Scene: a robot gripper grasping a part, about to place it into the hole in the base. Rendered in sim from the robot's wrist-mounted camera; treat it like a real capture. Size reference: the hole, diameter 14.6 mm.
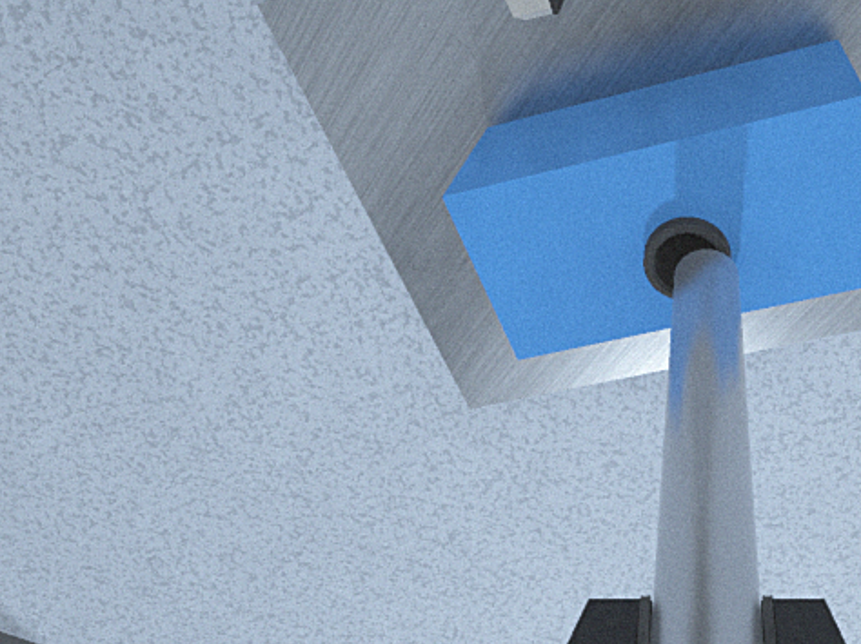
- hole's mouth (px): (687, 265)
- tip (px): (706, 277)
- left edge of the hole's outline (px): (653, 264)
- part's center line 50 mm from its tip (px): (706, 426)
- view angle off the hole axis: 29 deg
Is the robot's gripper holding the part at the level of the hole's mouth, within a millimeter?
yes
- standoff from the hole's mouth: 0.2 mm
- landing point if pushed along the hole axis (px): (706, 277)
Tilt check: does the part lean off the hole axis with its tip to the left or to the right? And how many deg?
0 deg
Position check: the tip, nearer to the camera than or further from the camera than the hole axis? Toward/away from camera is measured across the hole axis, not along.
further
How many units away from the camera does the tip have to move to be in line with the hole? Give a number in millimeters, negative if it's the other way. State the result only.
-3.0
